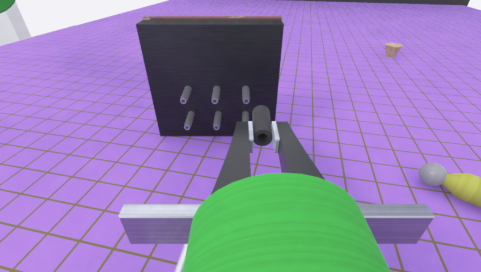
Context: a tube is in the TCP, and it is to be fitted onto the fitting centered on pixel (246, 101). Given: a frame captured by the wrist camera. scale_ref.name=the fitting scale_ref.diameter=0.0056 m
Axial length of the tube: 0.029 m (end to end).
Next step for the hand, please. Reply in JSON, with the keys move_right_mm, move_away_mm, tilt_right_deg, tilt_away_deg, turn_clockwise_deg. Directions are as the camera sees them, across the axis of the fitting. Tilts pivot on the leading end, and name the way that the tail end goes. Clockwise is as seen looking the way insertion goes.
{"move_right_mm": -9.3, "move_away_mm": 0.0, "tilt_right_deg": 2, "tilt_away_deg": 0, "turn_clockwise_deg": 0}

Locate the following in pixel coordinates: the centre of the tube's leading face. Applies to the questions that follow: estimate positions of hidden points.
(260, 112)

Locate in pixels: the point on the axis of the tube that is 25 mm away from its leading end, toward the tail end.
(262, 134)

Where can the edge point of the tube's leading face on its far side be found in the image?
(261, 119)

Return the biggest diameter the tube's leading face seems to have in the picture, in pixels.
17 px

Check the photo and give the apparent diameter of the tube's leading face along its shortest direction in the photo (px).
15 px

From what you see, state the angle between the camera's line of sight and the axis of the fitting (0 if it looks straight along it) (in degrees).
27°

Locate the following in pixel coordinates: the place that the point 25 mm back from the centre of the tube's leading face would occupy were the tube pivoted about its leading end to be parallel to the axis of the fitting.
(263, 134)

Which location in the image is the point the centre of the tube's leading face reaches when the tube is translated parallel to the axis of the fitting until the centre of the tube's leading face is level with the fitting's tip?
(259, 99)

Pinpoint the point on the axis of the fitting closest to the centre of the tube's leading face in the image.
(246, 113)
